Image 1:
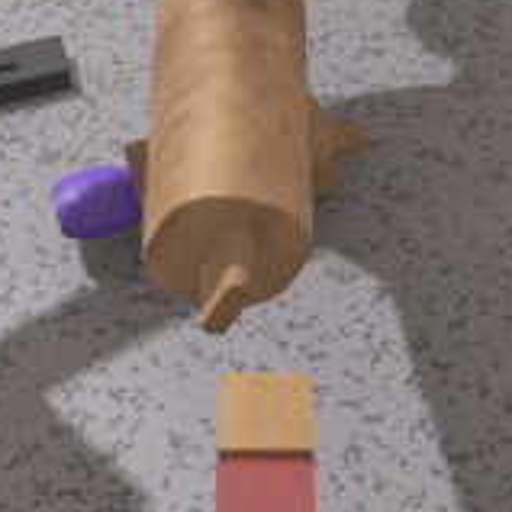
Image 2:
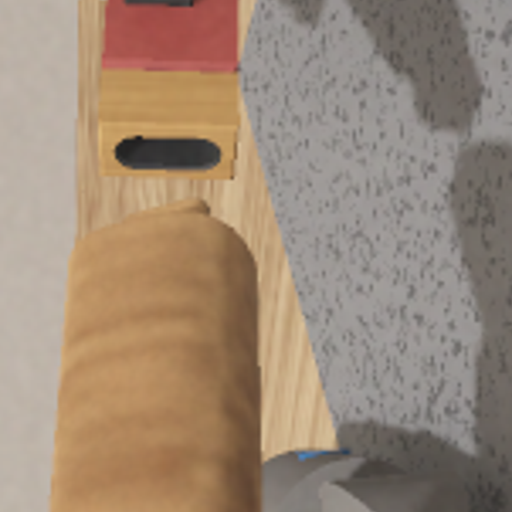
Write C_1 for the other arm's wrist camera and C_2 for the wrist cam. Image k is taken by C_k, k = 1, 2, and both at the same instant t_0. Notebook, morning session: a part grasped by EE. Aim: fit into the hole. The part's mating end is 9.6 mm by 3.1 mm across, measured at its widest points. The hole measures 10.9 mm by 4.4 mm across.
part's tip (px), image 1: (226, 311)
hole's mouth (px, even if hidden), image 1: (265, 413)
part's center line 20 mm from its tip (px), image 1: (228, 160)
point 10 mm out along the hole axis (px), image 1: (265, 327)
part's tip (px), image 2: (164, 215)
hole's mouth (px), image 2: (167, 154)
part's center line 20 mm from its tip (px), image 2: (160, 382)
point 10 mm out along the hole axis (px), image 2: (165, 226)
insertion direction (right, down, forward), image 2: [0.03, -0.87, 0.50]
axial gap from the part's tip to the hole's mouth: 11.8 mm
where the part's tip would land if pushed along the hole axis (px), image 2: (167, 127)
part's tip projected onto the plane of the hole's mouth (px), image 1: (224, 412)
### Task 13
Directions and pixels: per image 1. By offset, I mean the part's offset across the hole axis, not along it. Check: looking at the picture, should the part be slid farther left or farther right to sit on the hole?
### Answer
Farther right
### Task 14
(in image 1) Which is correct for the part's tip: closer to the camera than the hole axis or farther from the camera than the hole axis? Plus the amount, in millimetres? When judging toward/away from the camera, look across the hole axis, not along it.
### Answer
0.0 mm
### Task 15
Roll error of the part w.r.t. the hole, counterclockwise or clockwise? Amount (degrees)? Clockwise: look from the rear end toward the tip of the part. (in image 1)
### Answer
25° counterclockwise
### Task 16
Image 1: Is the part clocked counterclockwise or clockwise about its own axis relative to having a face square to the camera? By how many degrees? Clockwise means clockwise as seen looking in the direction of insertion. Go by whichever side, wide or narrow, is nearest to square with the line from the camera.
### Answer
23° counterclockwise
